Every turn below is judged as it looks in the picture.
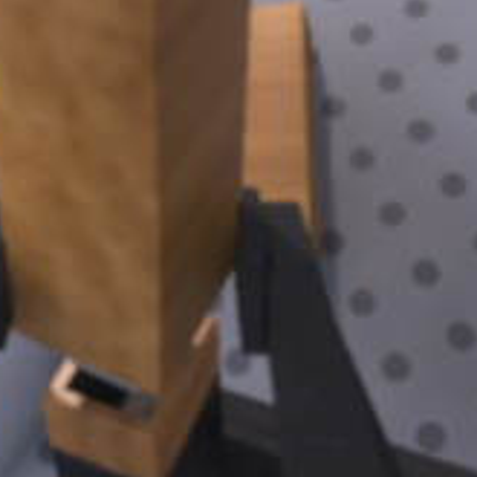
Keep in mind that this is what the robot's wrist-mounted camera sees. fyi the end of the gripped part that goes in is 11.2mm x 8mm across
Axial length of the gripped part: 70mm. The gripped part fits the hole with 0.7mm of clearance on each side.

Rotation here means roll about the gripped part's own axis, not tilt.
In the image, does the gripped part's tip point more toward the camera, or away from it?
Away
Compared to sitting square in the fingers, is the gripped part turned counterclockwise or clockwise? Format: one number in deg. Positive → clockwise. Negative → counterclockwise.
+26
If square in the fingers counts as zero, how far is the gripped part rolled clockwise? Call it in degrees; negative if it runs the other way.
+26
